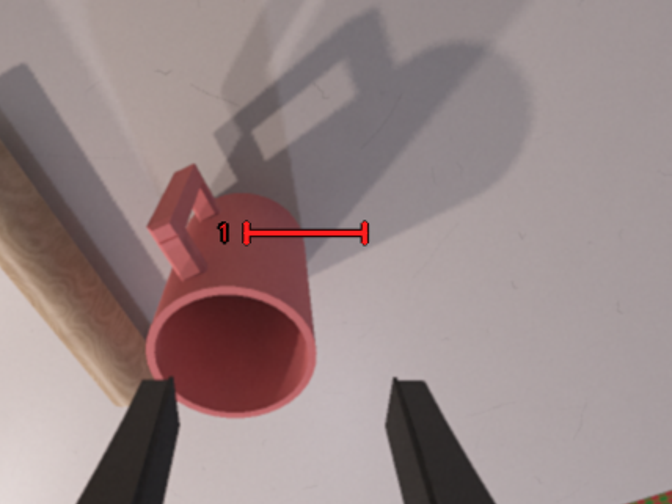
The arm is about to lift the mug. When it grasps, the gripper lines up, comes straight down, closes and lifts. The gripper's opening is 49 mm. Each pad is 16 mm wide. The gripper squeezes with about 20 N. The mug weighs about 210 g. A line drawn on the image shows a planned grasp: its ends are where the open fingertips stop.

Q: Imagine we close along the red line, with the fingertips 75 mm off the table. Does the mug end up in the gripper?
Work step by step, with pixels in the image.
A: Open fingertips: [246, 233] and [364, 233]
Way in: clear.
Between the pads: nothing. They close 5 mm to the side of it.
Answer: No
